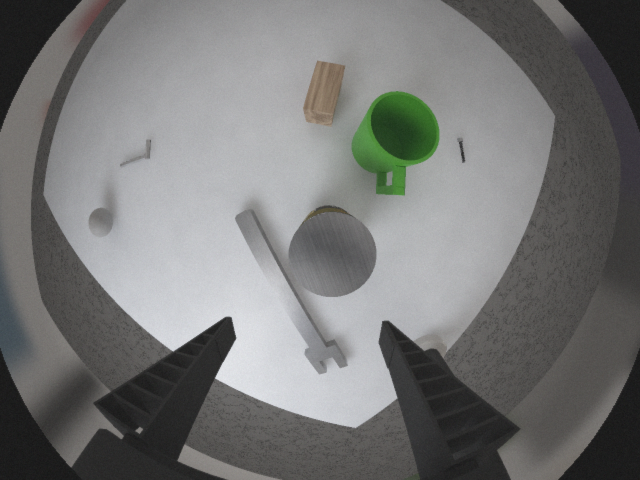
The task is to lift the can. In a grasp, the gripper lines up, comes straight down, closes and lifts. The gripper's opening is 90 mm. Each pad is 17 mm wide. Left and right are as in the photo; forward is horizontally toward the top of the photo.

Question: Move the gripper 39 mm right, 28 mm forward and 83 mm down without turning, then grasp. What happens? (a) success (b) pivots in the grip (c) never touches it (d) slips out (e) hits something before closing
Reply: e

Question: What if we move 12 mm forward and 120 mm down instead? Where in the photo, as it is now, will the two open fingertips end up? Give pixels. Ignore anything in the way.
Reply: [273, 255] and [354, 256]

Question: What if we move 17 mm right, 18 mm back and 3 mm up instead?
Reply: [261, 354] and [401, 353]

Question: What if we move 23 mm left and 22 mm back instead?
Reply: [211, 348] and [341, 359]

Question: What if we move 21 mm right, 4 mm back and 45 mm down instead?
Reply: [279, 301] and [390, 301]
